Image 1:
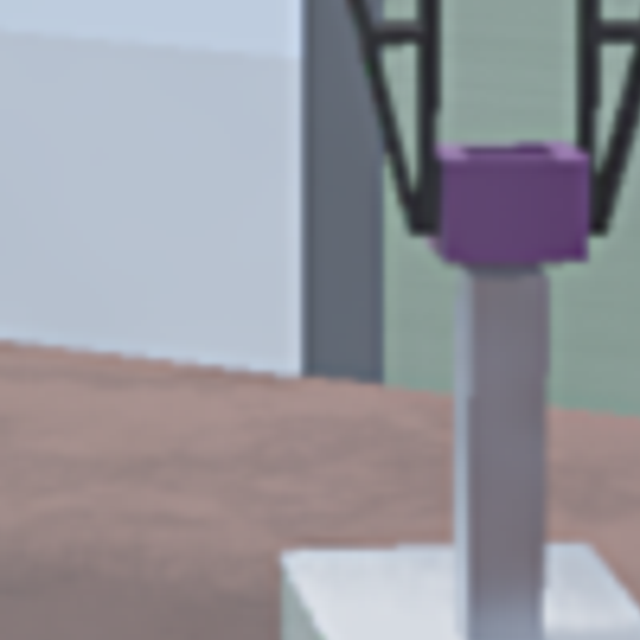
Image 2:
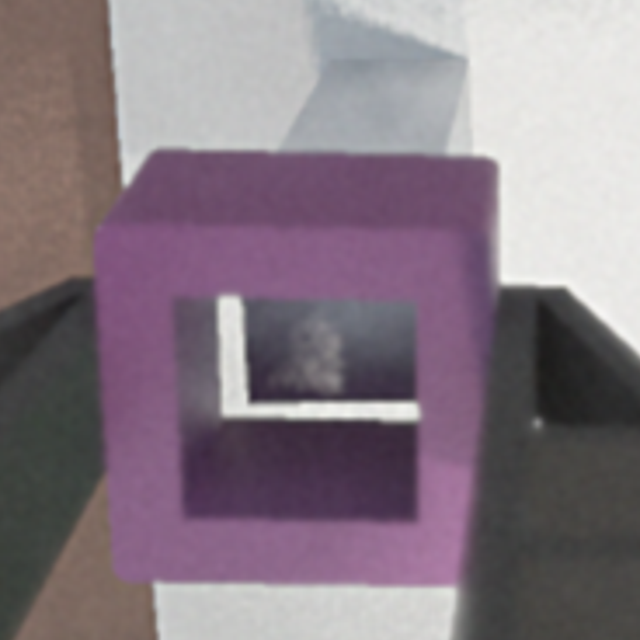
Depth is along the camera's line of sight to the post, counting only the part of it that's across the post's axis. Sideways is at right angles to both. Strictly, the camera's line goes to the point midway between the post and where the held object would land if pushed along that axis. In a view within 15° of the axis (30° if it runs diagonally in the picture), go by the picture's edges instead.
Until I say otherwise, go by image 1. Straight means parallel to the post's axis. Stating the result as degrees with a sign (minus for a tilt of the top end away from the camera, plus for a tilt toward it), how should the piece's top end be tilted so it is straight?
+3°

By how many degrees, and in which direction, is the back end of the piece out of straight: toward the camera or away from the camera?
3°, away from the camera
